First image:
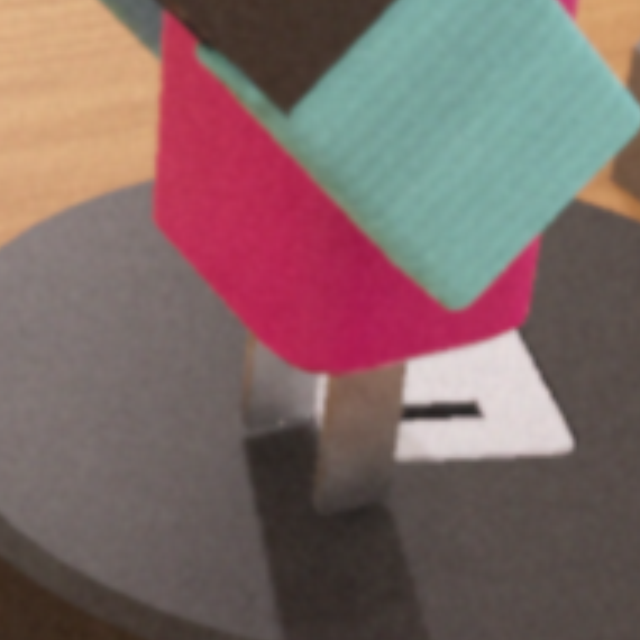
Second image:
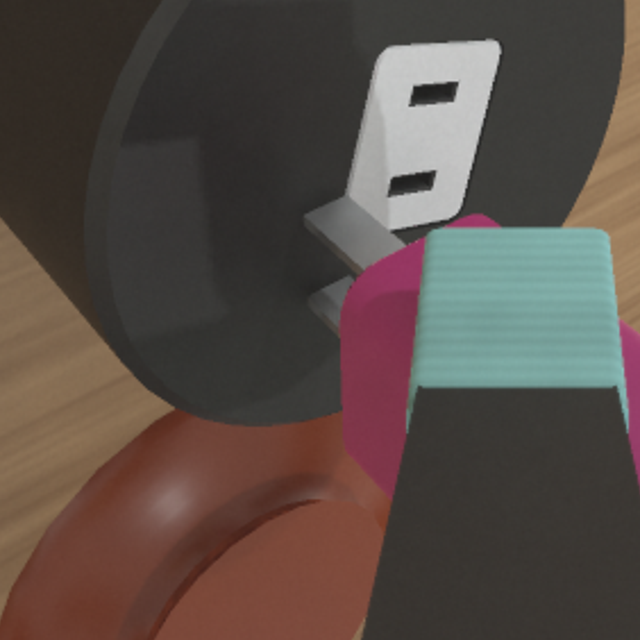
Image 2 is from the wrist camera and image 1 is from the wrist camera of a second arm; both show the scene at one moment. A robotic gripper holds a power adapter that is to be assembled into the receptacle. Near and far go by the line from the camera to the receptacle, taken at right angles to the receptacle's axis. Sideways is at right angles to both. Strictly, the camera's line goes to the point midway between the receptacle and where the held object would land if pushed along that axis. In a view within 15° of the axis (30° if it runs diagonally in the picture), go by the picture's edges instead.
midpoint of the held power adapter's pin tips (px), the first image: (313, 461)
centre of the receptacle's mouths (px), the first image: (420, 371)
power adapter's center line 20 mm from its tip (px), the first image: (335, 251)
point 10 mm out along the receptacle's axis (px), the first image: (432, 271)
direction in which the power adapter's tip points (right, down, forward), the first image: [-0.05, 0.81, 0.59]
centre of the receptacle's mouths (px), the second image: (423, 139)
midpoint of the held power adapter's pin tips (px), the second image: (325, 249)
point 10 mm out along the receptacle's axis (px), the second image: (473, 173)
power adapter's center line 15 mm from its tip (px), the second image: (397, 315)
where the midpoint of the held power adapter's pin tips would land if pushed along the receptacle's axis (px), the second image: (323, 247)
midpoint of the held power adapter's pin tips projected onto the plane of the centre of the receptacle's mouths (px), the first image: (312, 465)
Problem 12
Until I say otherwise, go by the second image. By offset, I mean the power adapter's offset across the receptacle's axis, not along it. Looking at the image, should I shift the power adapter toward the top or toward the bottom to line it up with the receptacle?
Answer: Shift it toward the top of the image.
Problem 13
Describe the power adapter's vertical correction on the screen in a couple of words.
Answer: Move it up
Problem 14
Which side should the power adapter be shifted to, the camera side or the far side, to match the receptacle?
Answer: The far side, 2.4 mm.
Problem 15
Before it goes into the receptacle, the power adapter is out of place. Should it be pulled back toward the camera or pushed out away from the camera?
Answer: Pushed out
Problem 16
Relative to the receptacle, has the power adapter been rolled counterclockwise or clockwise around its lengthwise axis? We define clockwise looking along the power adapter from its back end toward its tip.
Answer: counterclockwise
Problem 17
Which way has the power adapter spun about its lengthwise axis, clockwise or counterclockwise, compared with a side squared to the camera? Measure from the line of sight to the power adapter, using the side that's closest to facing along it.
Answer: clockwise
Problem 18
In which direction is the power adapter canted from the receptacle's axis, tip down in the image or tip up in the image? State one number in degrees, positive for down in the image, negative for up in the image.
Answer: -1
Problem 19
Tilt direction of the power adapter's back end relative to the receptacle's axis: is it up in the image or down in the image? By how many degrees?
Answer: down, 1 deg
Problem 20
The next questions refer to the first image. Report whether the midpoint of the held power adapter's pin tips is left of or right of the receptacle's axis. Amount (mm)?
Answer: left, 8.1 mm
